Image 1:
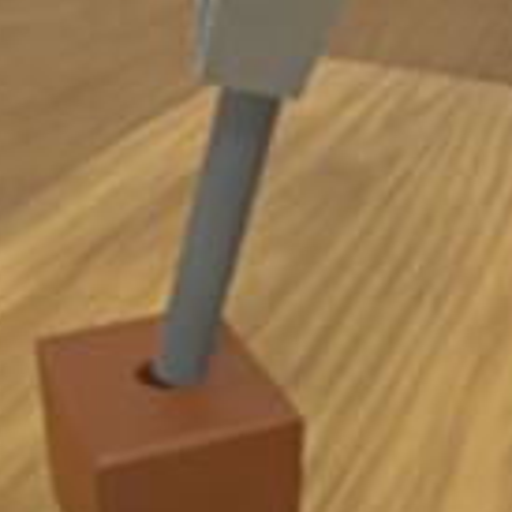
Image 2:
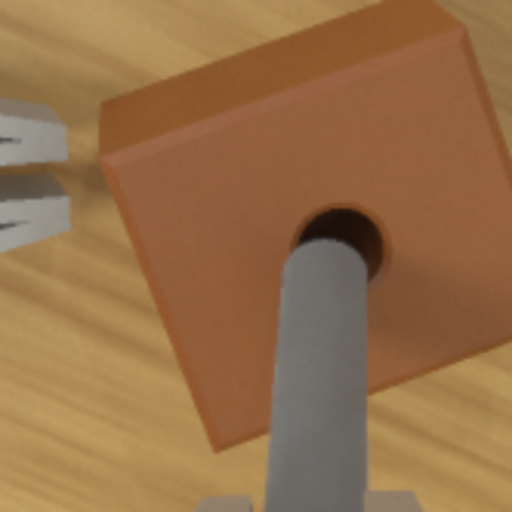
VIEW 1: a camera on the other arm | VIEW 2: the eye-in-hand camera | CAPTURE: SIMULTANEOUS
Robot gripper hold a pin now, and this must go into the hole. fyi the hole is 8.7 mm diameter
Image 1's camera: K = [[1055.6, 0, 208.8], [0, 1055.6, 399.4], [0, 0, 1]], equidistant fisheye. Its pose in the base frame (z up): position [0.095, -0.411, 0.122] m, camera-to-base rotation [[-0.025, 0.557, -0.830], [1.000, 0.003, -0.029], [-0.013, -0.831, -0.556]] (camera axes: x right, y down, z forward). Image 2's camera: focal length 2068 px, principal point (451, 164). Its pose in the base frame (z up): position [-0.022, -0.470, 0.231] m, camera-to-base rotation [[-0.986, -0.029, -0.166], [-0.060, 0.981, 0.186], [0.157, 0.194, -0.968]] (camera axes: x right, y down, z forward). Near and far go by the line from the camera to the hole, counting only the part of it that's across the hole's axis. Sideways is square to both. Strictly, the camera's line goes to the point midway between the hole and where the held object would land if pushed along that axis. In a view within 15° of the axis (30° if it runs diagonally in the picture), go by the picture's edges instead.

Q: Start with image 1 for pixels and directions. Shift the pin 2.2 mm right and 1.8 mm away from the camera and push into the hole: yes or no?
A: No. That move goes the wrong way. Swing the pin's back end 13° left and 7° away from the camera, pivoting on its tip. Shift the pin 2.2 mm left and 1.8 mm away from the camera. Then guide it straight in.
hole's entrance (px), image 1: (165, 370)
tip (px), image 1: (179, 369)
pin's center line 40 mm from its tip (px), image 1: (238, 141)
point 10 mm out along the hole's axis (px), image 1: (162, 314)
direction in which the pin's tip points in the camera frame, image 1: [-0.22, 0.75, 0.63]
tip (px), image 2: (325, 277)
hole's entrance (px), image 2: (341, 252)
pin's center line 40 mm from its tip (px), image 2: (315, 506)
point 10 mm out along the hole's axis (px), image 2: (352, 277)
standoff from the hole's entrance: 1.2 mm
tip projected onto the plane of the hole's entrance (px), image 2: (323, 274)
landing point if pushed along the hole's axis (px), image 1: (179, 376)
